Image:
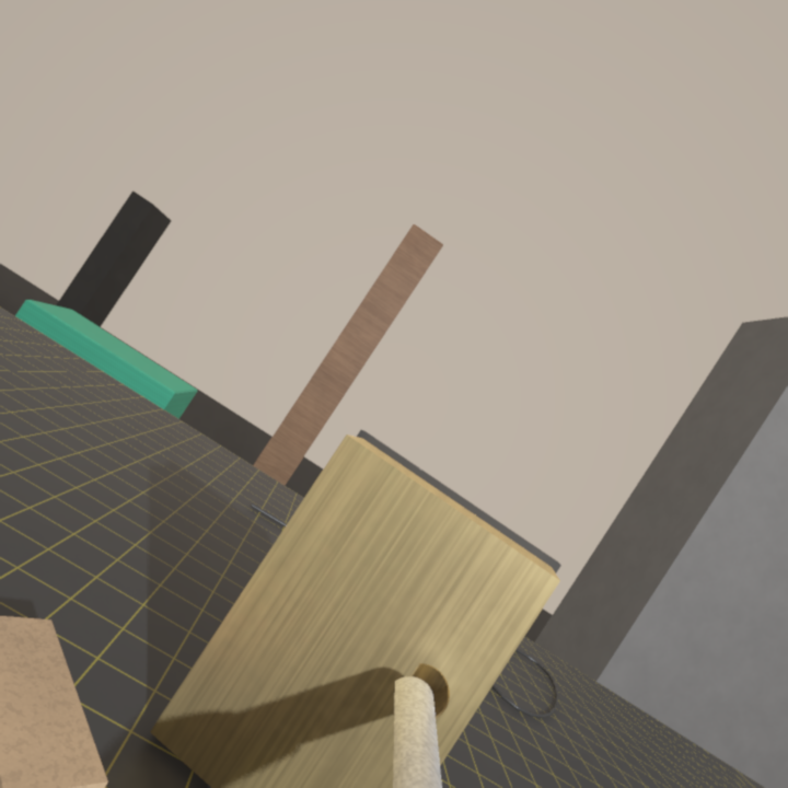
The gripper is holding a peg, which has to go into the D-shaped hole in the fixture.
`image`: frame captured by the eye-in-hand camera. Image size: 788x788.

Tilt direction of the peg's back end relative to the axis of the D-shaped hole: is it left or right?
Right
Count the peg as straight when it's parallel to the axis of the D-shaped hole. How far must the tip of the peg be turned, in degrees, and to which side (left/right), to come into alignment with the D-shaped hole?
11.4 degrees, right
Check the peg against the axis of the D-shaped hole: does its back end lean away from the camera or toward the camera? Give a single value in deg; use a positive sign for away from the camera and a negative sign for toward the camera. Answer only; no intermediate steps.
7.5
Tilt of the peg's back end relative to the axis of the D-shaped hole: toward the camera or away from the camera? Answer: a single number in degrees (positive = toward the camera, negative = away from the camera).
-7.5
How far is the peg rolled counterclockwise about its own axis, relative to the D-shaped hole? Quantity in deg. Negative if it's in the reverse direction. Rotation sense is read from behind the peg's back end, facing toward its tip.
35.3
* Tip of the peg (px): (409, 699)
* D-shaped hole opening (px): (422, 692)
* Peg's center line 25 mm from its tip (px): (411, 767)
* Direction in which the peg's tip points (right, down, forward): [0.01, -0.06, 1.00]
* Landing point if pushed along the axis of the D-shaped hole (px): (413, 689)
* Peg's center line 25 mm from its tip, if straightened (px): (394, 745)
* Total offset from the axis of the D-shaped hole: 2.6 mm
